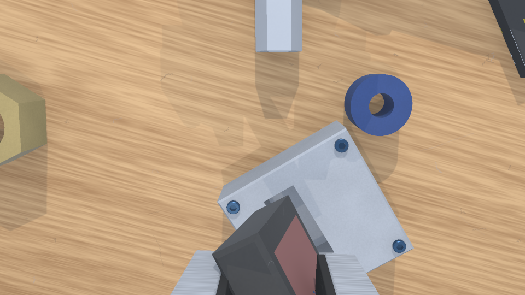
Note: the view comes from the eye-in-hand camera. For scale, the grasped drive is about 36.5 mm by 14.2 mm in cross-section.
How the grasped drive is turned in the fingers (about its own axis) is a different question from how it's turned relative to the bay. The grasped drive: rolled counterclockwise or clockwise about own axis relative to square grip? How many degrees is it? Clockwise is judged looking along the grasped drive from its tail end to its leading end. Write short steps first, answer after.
Across its leading end, its midline runs from (274, 205) to (316, 285)
Square in the fingers, that would run from (296, 201) to (293, 288)
So it's rolled about 30° counterclockwise
So: Counterclockwise, 30 degrees
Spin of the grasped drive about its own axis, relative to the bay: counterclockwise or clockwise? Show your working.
Across its leading end, its midline runs from (274, 205) to (316, 285)
Matched to the bay, that would run from (273, 206) to (317, 285)
So it's rolled about 2° clockwise
So: Clockwise
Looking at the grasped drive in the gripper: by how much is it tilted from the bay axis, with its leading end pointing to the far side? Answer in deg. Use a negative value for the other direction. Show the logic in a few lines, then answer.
Leading end at (295, 245)
30 mm back along its center line: (279, 279)
If it were straight, that would be at (301, 291)
The difference has a component of 13.1 px to the near side
At about 3.05 px/mm, that's 13.1 / 3.05 = 4.3 mm
Its tail end leans asin(4.3 / 30) = 8° that way, so its leading end points to the far side
So: 8
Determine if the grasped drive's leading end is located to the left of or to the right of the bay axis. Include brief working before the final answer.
Leading end at (295, 245), bay at (299, 227)
Gap along the axis ≈ 30.1 mm
Pushed straight in, it lands at (291, 214)
Its miss has a component of 6.2 px left
Scale that way ≈ 2.2 px/mm
Offset = 6.2 / 2.2 = 2.8 mm
So: Left
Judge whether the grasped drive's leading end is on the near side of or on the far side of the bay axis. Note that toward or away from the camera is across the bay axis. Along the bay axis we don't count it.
Near side
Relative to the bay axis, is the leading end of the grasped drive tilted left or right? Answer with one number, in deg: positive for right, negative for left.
11
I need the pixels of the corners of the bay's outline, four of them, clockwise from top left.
(263, 202), (293, 185), (334, 252), (305, 267)
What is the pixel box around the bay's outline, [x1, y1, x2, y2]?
[263, 185, 334, 267]
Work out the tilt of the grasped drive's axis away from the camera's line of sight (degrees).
22 degrees
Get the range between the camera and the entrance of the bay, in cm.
17.7 cm
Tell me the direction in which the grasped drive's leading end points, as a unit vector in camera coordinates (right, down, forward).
[0.22, -0.09, 0.97]
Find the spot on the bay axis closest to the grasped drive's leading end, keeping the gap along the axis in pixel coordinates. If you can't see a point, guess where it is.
(305, 260)
